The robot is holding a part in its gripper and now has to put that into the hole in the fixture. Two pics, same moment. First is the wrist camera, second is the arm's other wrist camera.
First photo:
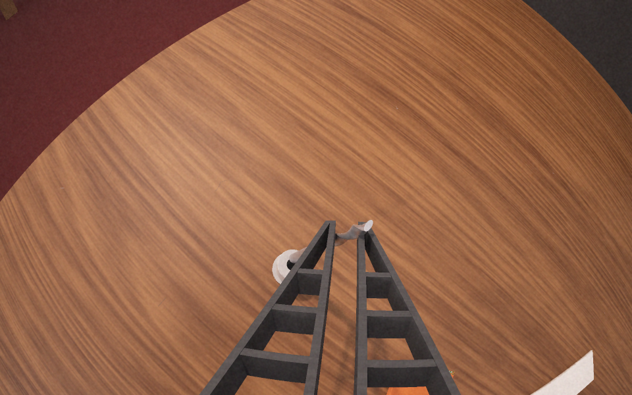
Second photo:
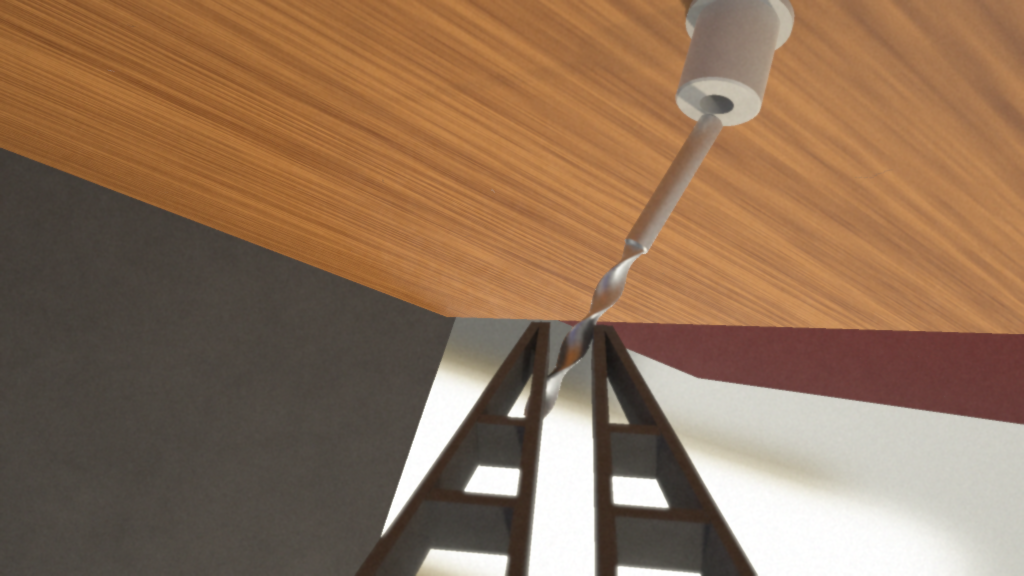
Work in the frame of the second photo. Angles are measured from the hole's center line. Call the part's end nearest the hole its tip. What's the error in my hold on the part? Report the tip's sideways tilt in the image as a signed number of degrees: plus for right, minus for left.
15°
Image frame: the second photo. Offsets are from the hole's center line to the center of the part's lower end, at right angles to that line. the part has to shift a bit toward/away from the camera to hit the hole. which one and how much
toward, 2.7 mm
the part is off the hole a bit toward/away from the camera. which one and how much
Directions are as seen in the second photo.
away, 2.7 mm
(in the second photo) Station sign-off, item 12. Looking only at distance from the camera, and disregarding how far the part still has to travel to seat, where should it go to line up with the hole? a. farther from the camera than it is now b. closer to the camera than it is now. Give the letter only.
b
